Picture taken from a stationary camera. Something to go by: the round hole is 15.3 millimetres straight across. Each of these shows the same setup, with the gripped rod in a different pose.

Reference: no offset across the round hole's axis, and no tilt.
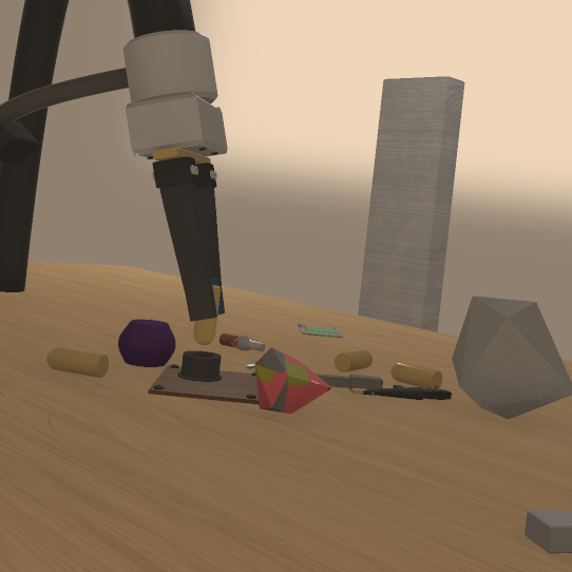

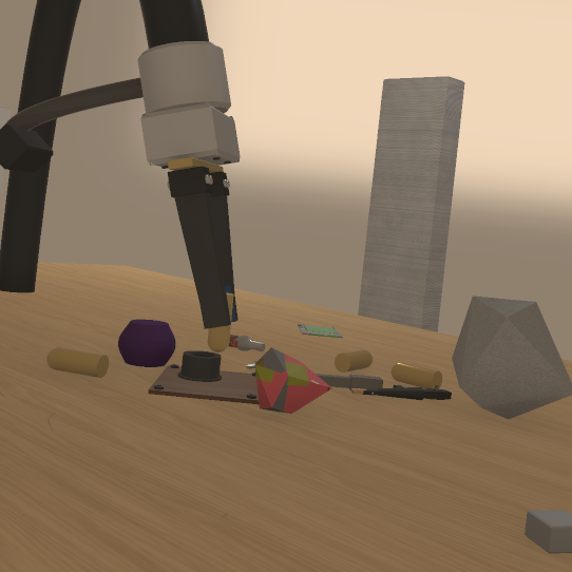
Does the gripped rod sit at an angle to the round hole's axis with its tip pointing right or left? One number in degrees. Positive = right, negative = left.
1
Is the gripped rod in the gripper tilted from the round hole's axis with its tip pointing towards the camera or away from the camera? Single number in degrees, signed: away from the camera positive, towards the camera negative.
1
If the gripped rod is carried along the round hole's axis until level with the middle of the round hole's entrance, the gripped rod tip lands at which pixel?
(217, 354)
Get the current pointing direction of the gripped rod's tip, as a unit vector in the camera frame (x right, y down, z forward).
[-0.09, 1.00, 0.01]

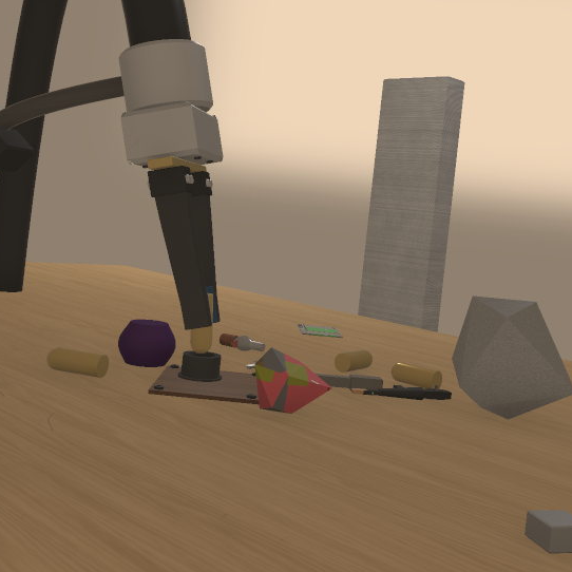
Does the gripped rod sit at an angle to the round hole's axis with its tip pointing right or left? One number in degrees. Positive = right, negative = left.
5
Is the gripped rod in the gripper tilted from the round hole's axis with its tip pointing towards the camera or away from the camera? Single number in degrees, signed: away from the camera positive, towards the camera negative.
2
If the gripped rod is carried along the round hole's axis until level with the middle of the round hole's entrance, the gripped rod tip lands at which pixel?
(201, 353)
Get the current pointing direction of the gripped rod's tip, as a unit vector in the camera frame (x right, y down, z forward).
[-0.03, 1.00, 0.05]

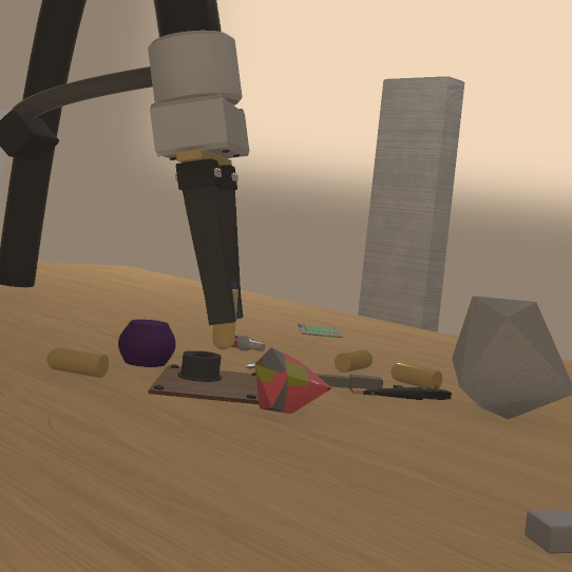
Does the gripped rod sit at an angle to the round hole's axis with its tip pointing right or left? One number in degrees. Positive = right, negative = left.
2
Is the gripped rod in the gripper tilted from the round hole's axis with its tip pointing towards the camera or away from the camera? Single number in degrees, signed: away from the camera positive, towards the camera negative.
0
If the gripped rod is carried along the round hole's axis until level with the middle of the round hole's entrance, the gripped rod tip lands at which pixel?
(221, 358)
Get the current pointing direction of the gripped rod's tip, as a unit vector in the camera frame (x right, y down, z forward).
[-0.07, 1.00, 0.00]

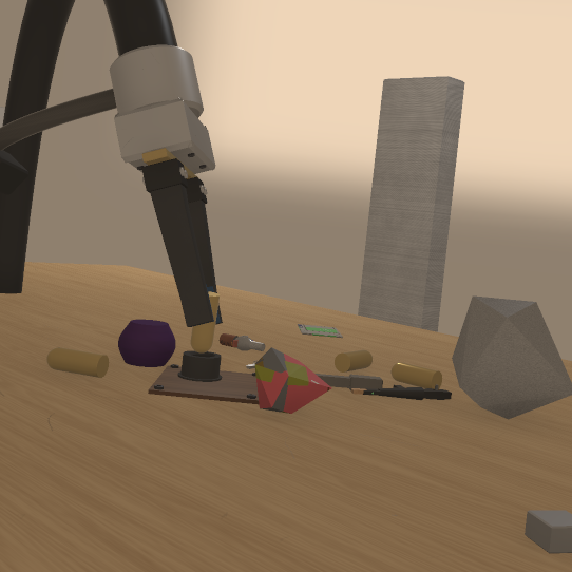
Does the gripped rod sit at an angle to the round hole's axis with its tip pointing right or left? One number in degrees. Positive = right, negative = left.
-2
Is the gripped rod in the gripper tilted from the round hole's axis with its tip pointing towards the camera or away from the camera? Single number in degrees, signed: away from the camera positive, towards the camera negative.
5
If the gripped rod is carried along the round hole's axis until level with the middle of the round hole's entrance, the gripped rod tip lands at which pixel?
(199, 355)
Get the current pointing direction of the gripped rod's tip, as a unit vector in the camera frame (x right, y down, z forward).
[-0.15, 0.99, 0.08]

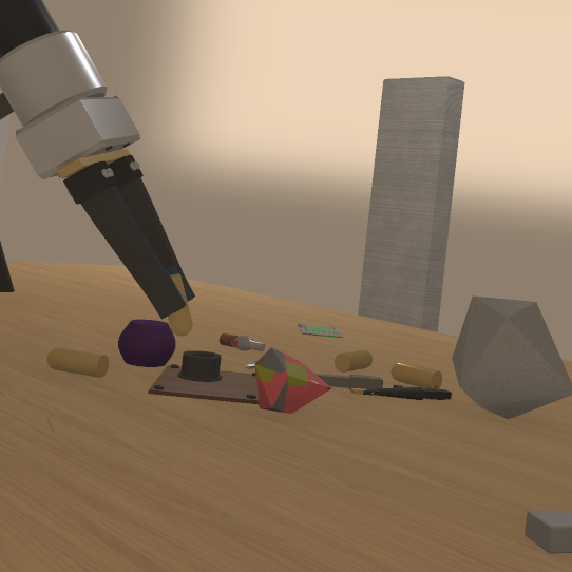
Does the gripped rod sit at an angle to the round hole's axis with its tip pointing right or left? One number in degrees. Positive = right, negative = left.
20
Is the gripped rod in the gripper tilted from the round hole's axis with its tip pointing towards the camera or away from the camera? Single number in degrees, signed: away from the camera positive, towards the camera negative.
4
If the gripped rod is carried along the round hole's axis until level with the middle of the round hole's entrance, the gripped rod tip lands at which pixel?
(182, 355)
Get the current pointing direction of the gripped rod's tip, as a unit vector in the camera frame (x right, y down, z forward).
[0.23, 0.97, 0.12]

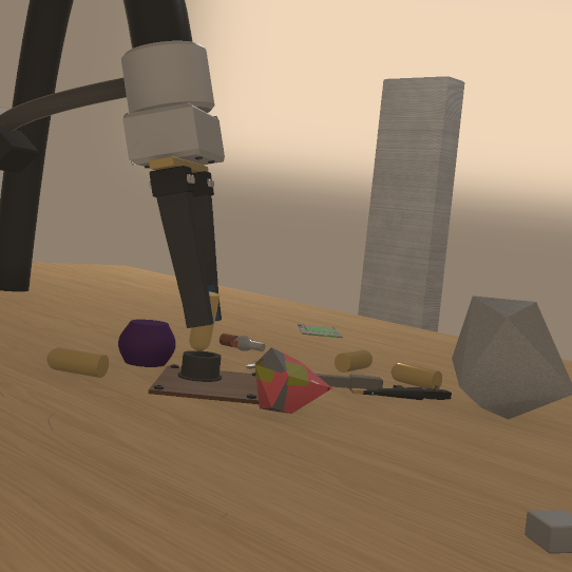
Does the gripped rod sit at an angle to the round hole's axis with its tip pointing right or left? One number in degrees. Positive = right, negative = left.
-5
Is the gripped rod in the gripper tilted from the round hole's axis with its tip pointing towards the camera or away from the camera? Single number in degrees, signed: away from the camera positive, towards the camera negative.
4
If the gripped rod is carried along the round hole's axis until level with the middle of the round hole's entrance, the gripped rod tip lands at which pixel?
(197, 351)
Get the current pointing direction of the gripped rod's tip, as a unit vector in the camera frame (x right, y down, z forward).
[-0.20, 0.98, 0.06]
